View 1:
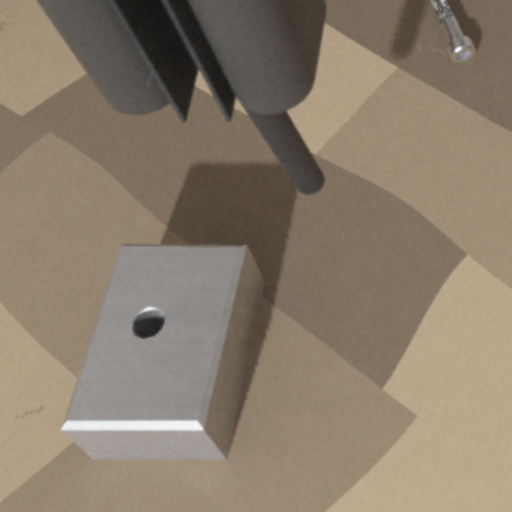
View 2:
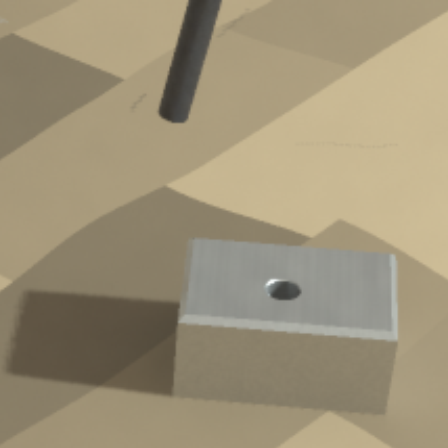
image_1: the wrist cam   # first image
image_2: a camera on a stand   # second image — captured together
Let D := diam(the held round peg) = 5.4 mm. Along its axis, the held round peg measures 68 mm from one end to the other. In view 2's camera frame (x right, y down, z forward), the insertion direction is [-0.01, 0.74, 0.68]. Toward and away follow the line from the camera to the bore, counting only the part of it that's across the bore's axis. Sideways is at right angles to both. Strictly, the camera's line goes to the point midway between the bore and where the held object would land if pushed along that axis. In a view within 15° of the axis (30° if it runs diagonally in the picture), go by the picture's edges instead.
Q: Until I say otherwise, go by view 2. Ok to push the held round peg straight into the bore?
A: No. Swing the held round peg's upper end 11° left, pivoting on its leading end. Shift the held round peg 21.3 mm right and 29.1 mm towards the camera. Then push it straight in.
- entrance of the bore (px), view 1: (148, 323)
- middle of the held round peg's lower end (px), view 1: (310, 181)
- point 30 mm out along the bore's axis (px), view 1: (89, 243)
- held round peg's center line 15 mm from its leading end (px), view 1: (290, 149)
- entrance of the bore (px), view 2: (283, 289)
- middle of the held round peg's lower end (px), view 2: (173, 114)
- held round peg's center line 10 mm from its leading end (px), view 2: (187, 65)
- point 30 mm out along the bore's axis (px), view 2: (301, 133)
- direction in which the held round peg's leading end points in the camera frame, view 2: [-0.20, 0.70, 0.69]
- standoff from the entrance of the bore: 14.8 mm
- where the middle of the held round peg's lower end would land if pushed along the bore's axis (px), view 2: (168, 186)
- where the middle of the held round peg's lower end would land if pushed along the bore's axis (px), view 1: (324, 221)

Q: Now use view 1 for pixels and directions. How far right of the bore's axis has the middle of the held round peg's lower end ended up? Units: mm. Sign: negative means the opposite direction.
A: +36.0

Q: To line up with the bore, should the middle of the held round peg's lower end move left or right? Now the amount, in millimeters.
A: 36.0 mm left

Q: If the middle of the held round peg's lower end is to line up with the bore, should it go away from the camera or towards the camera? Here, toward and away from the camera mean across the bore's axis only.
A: towards

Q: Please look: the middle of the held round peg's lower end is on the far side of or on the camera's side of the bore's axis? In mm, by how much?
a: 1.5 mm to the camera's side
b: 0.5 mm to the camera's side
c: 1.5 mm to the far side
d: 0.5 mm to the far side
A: c
